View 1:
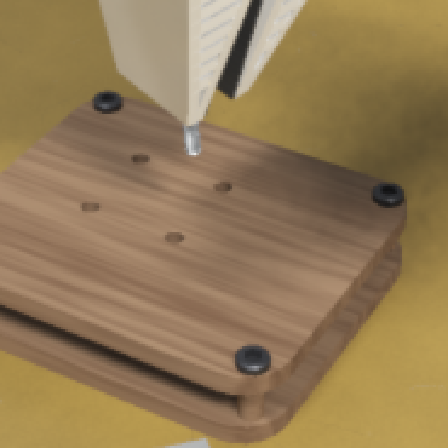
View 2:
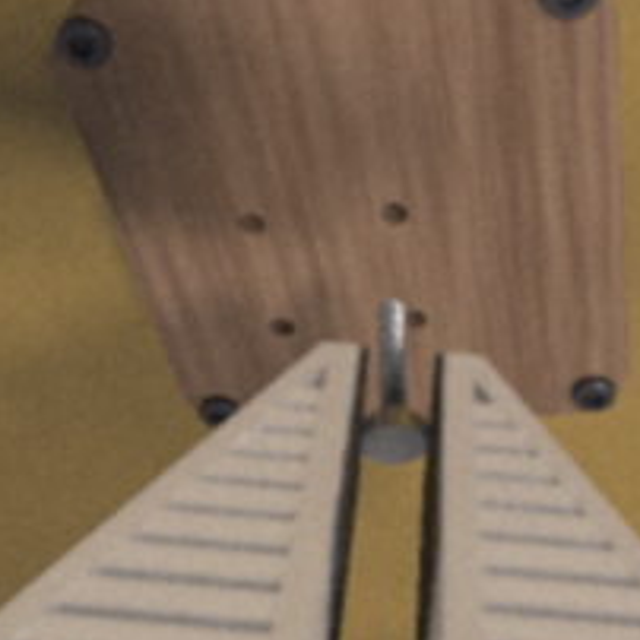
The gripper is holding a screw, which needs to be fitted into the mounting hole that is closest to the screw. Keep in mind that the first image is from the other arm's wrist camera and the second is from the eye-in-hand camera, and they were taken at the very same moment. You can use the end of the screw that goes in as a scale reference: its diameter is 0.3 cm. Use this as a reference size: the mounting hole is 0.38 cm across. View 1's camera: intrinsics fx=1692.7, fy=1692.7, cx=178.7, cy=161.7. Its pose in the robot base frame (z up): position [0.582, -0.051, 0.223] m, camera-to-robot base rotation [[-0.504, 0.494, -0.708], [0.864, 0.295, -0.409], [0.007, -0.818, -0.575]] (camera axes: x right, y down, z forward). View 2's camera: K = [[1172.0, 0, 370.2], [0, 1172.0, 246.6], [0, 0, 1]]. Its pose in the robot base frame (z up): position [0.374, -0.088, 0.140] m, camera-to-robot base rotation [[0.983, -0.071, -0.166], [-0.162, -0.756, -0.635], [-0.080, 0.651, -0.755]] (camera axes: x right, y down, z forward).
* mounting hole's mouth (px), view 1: (174, 236)
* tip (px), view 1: (193, 151)
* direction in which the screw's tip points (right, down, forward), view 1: [0.09, 0.80, 0.60]
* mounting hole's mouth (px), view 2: (393, 214)
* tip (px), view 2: (390, 307)
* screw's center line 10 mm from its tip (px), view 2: (392, 373)
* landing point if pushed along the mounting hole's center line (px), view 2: (403, 182)
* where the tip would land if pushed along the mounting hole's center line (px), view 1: (192, 250)
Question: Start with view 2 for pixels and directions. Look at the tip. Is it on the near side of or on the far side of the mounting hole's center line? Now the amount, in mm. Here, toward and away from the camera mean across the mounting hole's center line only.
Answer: 5.6 mm to the near side
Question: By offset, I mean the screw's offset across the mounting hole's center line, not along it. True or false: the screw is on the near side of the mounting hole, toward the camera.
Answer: True
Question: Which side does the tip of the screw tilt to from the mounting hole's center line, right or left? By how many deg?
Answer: 5 degrees left
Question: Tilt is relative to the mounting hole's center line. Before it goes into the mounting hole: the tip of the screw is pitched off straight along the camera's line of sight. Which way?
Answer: Toward the lens
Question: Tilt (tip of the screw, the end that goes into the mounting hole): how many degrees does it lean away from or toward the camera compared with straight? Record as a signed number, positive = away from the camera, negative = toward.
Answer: -3°
